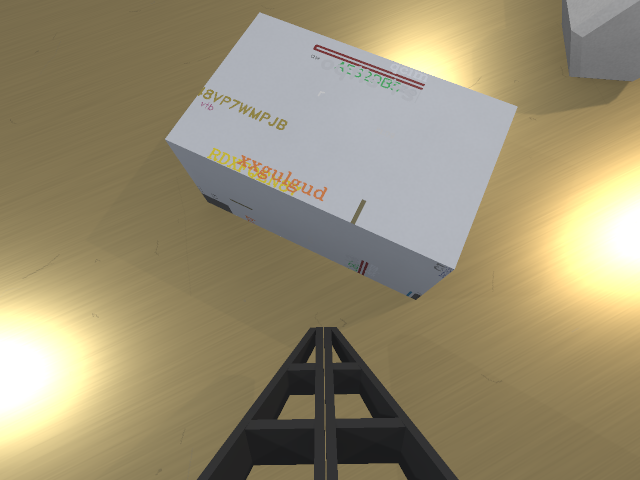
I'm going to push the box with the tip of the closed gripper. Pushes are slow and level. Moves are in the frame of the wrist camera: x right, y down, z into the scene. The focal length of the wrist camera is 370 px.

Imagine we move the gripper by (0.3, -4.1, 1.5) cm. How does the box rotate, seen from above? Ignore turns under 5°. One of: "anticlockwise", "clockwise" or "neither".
neither

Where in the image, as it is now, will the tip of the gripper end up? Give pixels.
(334, 175)

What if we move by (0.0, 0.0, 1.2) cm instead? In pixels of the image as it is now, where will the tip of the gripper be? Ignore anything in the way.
(323, 323)

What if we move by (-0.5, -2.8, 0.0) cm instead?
(302, 221)

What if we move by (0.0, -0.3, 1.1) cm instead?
(323, 311)

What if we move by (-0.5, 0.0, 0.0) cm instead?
(303, 334)

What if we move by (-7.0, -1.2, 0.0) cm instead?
(35, 285)
